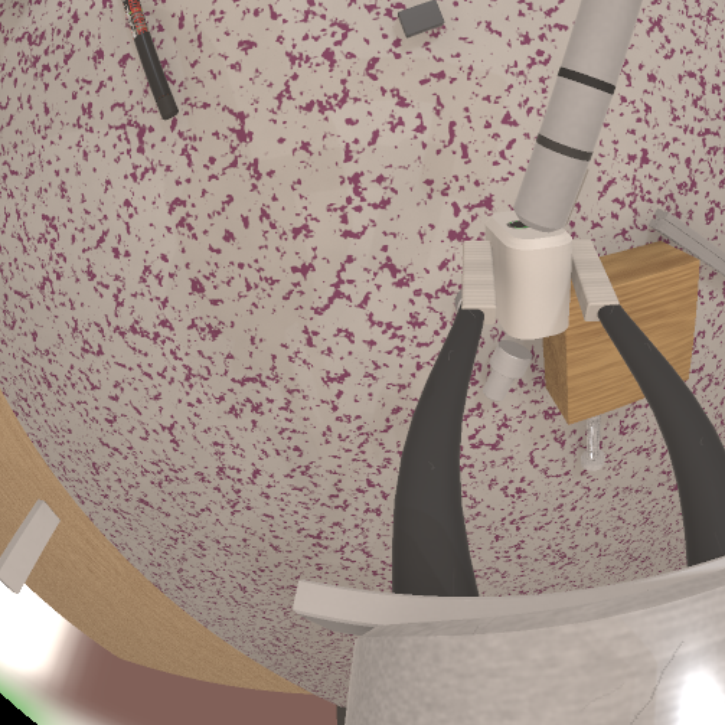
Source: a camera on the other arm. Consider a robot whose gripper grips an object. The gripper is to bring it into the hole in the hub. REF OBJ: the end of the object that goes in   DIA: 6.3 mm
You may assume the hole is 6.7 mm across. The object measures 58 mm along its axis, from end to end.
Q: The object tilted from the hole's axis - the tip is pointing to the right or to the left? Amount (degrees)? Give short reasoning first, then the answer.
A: Tip at (536,223)
20 mm back along its center line: (595,54)
If it were straight, that would be at (532,45)
The difference has a component of 61.6 px to the right
At about 9.17 px/mm, that's 61.6 / 9.17 = 6.7 mm
Its rear end leans asin(6.7 / 20) = 20° that way, so its tip points to the left
Answer: left, 20°
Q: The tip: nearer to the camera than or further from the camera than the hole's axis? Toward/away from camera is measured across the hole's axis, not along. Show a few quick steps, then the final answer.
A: Tip at (536,223), hole at (519,224)
Gap along the axis ≈ 27.9 mm
Pushed straight in, it lands at (532,409)
Its miss has a component of 159.2 px nearer to the camera
Scale that way ≈ 1.79 px/mm
Offset = 159.2 / 1.79 = 88.9 mm
Answer: nearer
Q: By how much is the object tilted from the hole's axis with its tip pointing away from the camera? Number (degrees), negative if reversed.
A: 3
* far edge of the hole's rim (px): (520,221)
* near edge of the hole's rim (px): (519,227)
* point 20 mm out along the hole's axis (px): (518,164)
